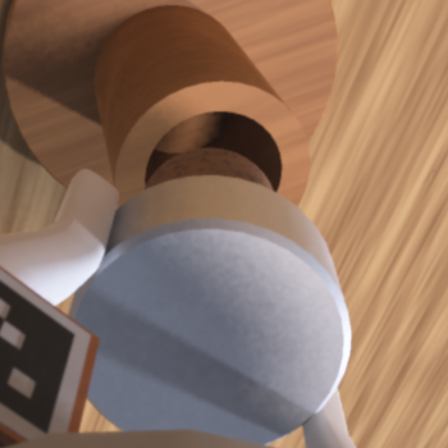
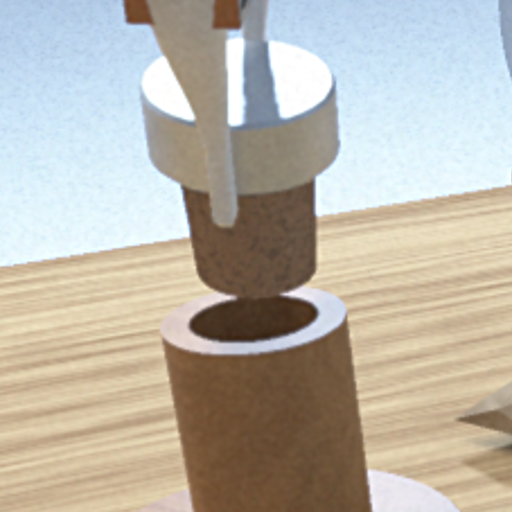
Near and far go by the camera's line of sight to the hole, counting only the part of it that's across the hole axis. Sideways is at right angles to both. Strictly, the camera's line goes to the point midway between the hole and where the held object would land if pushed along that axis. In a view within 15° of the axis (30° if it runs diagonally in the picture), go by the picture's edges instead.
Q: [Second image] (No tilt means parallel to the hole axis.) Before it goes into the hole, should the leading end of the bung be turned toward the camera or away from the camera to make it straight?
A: toward
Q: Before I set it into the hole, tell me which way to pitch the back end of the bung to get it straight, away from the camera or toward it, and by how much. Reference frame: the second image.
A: Away from the camera by 12°
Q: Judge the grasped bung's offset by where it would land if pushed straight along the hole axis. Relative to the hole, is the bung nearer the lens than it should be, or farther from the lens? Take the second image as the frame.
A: Nearer
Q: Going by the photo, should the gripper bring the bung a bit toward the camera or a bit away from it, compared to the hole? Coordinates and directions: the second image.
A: A bit away from the camera, 3 mm.
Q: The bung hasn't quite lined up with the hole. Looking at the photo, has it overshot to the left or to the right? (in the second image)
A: It has overshot to the right.
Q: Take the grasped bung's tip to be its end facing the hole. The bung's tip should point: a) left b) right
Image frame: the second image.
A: b
